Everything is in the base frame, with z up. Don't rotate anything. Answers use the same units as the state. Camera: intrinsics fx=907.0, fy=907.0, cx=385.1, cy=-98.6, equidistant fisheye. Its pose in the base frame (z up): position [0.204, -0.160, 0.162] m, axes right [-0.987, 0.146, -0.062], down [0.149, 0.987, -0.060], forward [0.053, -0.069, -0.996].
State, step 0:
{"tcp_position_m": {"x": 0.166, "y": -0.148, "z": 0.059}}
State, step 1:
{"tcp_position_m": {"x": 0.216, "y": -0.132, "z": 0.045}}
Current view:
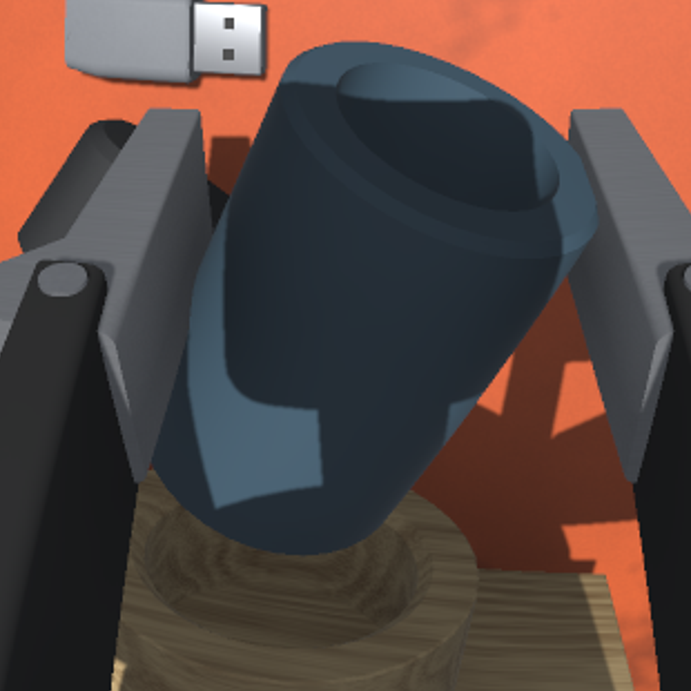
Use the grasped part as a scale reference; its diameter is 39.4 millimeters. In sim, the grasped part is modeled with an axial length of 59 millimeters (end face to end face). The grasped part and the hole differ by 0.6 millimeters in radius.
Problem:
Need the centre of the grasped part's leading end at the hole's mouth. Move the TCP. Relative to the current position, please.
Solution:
{"x": 0.002, "y": 0.018, "z": 0.003}
